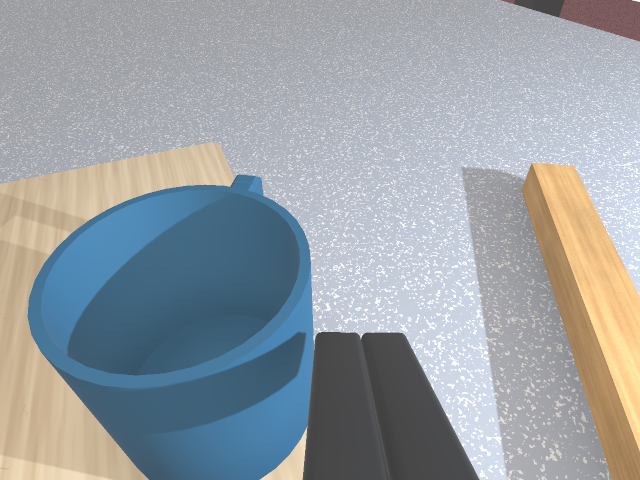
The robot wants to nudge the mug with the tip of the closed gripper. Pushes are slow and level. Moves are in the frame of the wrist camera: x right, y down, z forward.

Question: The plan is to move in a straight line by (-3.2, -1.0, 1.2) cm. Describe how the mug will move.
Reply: It slides along with almost no turn.

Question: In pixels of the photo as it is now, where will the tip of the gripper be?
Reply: (262, 314)

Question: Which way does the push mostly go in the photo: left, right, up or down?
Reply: left
